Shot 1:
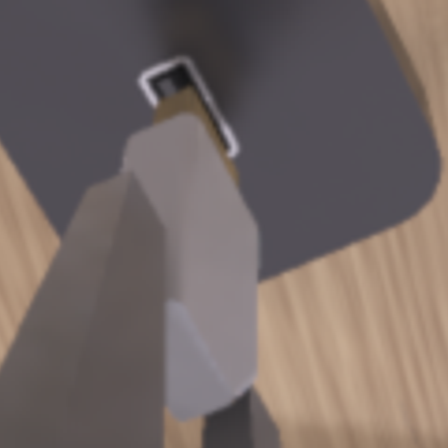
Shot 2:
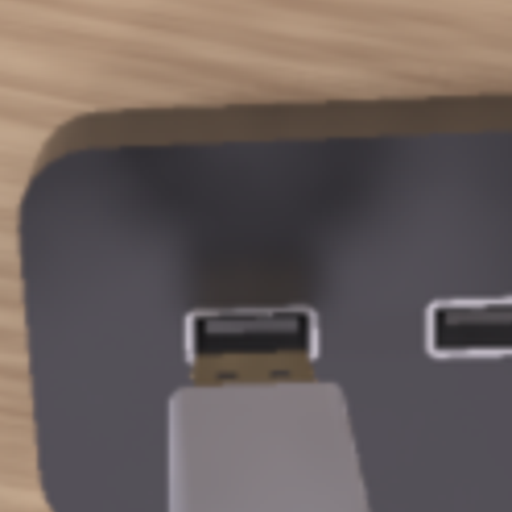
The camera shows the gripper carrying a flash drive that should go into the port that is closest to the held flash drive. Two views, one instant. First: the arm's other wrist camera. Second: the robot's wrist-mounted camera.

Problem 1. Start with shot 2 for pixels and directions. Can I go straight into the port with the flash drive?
No. Swing the flash drive's rear end 2° left, pivoting on its tip. Shift the flash drive 0.0012 m closer to the camera. Then guide it straight in.
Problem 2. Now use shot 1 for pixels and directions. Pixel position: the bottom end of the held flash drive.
[197, 139]
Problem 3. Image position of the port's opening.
[189, 114]
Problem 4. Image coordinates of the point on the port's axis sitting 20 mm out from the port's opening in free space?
[184, 200]
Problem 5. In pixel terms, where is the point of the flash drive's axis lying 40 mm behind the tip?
[180, 332]
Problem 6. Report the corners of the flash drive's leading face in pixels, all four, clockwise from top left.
[155, 101], [192, 85], [239, 176], [203, 191]
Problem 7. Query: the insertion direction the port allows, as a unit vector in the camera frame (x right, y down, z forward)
[0.00, -0.44, 0.90]
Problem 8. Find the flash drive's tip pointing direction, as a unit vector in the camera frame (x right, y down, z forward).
[0.01, -0.41, 0.91]
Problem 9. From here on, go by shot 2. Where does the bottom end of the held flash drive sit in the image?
[251, 373]
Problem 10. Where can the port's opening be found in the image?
[251, 336]
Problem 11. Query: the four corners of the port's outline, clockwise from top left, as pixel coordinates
[190, 316], [310, 311], [311, 356], [193, 361]
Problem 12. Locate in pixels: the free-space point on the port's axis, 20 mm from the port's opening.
[253, 415]
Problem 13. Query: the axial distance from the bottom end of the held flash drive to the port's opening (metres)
0.0070 m
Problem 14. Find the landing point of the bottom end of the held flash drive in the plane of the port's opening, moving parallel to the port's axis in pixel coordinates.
[251, 347]
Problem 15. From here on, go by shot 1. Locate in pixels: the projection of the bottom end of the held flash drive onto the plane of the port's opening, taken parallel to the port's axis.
[199, 111]
